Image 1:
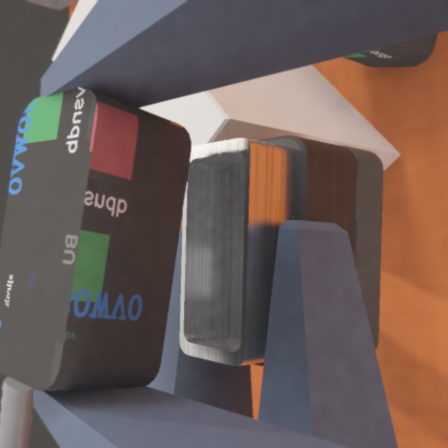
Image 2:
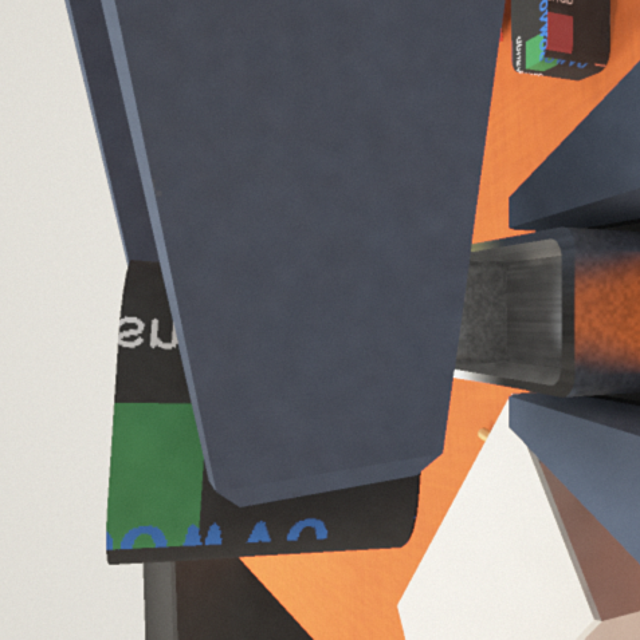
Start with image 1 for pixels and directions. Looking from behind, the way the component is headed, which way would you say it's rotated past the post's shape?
Clockwise.

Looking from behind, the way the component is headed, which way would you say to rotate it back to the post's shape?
Counterclockwise.

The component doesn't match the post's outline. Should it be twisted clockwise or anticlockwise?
anticlockwise

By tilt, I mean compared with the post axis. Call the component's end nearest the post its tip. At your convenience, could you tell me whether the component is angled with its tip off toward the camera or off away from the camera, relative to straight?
Away

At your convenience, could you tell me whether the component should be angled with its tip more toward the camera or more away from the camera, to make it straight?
Toward

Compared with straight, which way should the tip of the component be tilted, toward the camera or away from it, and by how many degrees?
Toward the camera, 4°

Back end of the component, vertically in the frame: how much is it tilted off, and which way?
6°, up

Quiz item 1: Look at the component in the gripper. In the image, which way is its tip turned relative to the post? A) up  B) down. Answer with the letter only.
B

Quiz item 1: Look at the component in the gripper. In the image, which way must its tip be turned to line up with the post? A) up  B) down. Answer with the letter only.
A

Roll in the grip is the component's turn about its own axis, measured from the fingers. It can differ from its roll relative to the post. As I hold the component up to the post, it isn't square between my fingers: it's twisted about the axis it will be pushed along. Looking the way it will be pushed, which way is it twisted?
Clockwise

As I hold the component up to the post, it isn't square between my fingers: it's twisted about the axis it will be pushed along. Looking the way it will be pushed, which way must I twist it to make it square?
Counterclockwise

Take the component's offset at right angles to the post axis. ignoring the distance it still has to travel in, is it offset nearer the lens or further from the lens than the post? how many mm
further from the lens, 7.3 mm

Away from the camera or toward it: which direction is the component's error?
Away from the camera.
